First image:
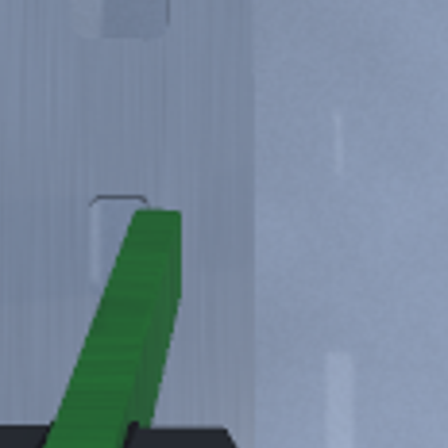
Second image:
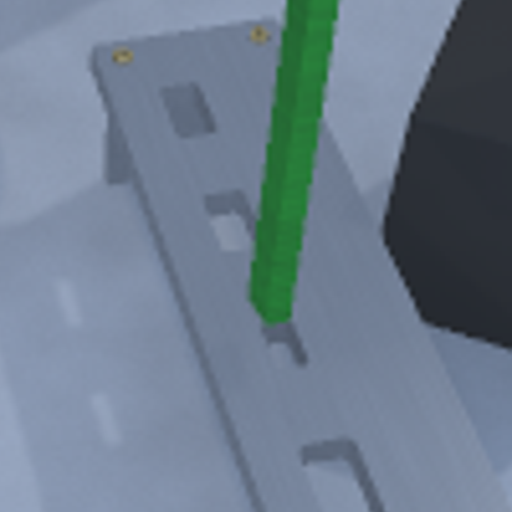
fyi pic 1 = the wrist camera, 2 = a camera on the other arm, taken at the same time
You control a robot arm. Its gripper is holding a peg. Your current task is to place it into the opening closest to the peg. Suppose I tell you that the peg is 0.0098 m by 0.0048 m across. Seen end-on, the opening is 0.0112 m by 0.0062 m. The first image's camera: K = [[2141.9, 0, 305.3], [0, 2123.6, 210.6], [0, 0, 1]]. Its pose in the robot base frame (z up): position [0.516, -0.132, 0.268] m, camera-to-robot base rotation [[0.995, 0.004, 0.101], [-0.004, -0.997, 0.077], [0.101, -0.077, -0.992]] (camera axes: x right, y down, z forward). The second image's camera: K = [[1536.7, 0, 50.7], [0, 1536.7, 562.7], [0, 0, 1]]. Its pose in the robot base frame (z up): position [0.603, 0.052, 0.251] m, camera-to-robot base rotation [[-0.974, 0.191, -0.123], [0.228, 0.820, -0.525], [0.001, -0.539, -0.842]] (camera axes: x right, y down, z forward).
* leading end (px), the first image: (157, 255)
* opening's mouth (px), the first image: (120, 246)
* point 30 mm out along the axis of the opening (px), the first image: (124, 226)
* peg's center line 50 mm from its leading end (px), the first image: (117, 387)
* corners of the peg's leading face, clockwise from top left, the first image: (133, 209), (180, 209), (180, 301), (134, 300)
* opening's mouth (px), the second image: (284, 344)
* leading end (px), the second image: (268, 309)
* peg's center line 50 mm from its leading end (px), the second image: (307, 34)
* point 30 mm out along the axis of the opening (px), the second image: (307, 225)
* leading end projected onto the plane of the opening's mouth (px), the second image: (262, 341)
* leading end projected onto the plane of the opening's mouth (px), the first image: (154, 260)
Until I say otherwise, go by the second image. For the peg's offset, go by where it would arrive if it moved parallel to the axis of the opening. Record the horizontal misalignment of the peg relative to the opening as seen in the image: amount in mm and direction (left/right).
4.0 mm left
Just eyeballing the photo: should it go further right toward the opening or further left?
It should go further right.
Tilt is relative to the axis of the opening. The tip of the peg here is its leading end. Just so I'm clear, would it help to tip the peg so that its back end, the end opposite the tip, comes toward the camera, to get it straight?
Yes
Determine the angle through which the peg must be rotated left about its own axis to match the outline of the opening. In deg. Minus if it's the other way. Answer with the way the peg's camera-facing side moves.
0
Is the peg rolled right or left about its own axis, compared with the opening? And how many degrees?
0°
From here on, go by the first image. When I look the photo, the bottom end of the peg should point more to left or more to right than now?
left
